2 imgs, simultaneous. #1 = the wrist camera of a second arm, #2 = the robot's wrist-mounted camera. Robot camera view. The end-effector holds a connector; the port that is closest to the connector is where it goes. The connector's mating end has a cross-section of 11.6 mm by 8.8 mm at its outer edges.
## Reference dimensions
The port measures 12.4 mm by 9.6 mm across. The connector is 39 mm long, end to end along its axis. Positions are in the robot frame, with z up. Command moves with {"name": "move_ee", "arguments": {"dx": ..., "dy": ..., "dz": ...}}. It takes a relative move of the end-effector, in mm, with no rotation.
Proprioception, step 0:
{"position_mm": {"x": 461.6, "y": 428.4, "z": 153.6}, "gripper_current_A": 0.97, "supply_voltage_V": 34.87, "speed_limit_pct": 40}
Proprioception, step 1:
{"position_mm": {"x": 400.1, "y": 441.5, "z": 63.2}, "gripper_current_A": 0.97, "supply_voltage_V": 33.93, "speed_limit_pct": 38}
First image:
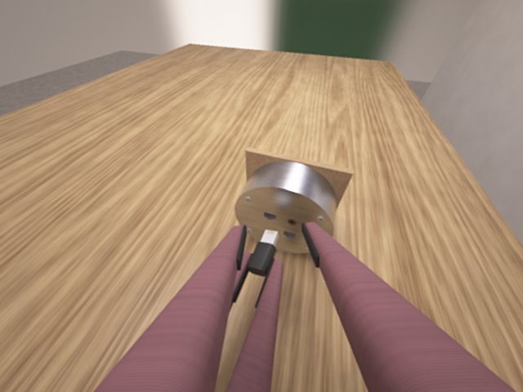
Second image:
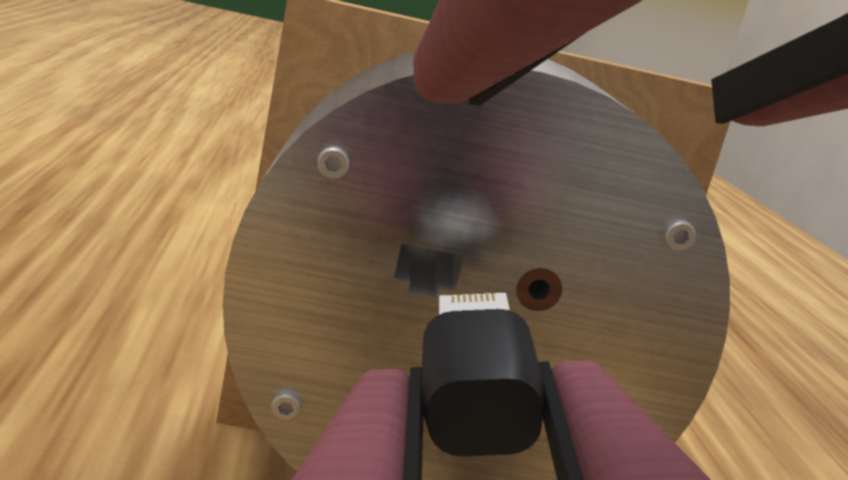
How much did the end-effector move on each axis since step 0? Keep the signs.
{"x": -61.5, "y": 13.1, "z": -90.4}
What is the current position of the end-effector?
{"x": 400.1, "y": 441.5, "z": 63.2}
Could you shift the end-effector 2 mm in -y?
{"name": "move_ee", "arguments": {"dx": 0.0, "dy": -2.0, "dz": 0.0}}
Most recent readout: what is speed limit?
38%
